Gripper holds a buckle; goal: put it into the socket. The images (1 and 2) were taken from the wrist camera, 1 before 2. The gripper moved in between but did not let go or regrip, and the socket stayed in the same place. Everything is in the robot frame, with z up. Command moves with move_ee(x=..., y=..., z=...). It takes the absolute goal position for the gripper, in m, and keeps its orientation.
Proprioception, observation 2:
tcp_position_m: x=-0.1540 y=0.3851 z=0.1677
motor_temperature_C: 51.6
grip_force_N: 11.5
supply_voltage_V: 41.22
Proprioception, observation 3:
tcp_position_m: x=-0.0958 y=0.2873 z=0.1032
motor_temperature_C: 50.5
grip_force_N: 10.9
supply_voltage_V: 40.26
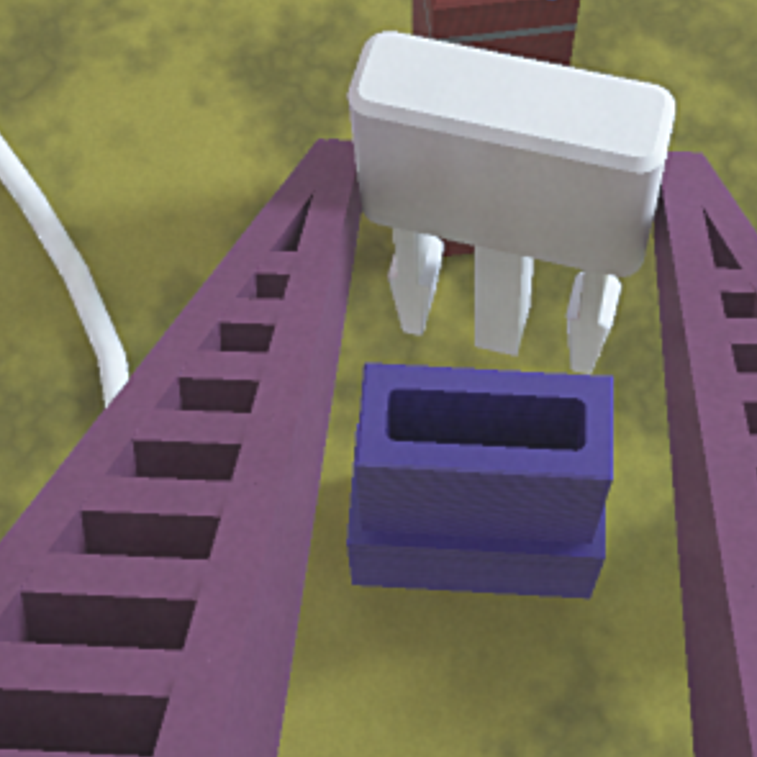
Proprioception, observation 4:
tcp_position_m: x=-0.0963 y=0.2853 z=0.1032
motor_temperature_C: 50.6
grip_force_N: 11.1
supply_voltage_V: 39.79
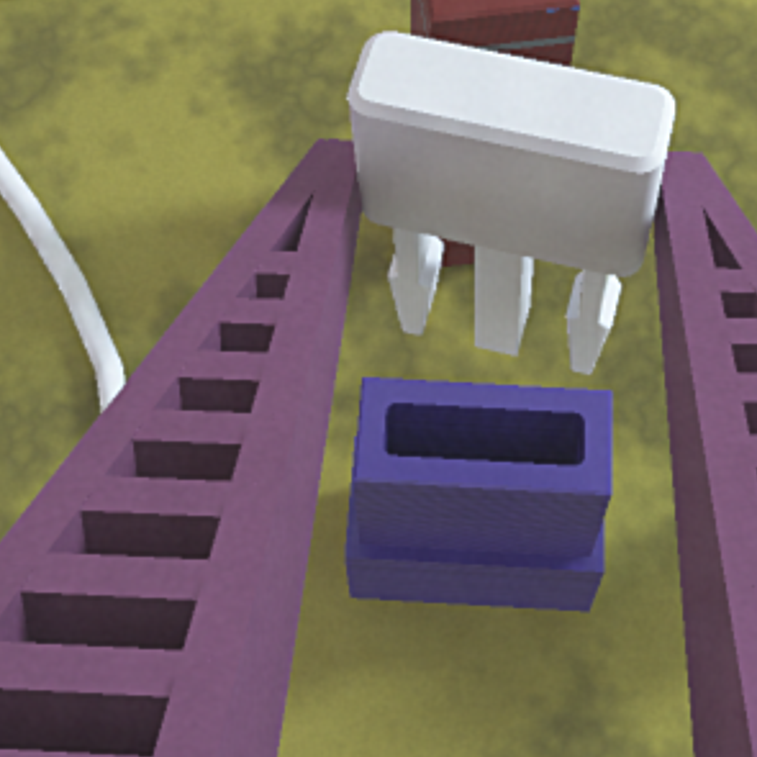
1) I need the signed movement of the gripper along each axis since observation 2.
x=0.0577 y=-0.0998 z=-0.0645
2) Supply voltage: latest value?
39.79 V
